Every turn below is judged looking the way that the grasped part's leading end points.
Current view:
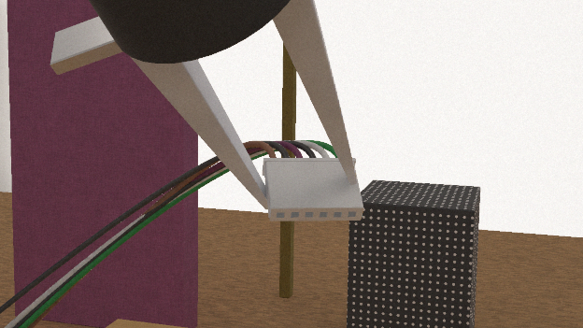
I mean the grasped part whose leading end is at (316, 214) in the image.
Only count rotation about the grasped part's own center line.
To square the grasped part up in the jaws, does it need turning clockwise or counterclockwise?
Clockwise

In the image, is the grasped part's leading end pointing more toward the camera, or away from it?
Toward
